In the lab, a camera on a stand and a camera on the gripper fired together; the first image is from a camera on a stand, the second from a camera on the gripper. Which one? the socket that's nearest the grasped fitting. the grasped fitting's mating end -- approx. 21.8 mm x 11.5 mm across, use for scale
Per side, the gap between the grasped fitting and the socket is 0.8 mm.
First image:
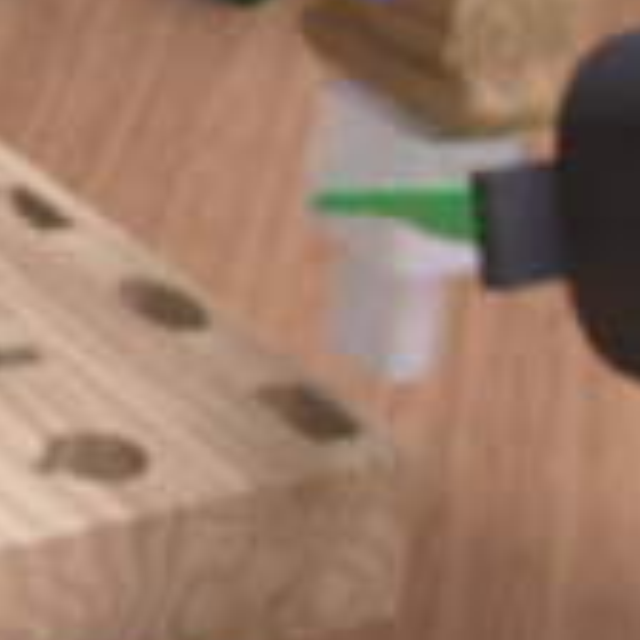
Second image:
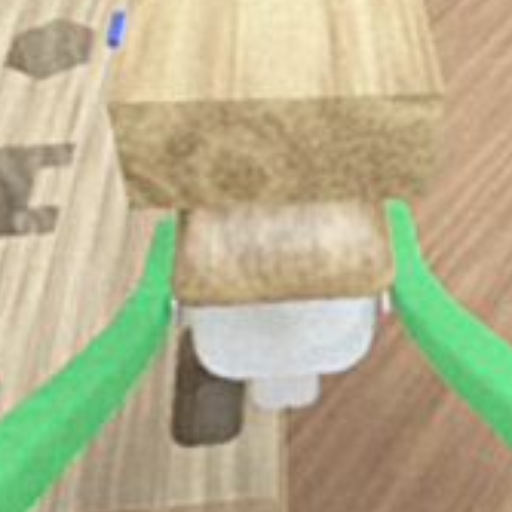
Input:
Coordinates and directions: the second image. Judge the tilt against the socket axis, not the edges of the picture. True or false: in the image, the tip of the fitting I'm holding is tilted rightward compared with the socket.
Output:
False
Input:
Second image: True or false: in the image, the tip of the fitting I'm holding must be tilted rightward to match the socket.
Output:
True
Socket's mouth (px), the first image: (306, 412)
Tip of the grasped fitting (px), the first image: (371, 359)
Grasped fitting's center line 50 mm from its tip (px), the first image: (418, 114)
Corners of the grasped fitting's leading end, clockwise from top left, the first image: (315, 340), (359, 334), (427, 379), (382, 386)
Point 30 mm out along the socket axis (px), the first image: (331, 267)
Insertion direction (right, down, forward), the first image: [-0.16, 0.93, 0.33]
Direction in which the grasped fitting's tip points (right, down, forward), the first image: [-0.18, 0.94, 0.29]
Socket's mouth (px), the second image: (209, 379)
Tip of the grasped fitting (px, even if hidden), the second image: (284, 348)
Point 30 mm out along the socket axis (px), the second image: (188, 294)
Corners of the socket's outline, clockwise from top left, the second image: (179, 323), (246, 318), (243, 442), (167, 449)
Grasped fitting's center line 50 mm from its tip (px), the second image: (281, 167)
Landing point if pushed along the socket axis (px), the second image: (287, 369)
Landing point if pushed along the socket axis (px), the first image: (364, 398)
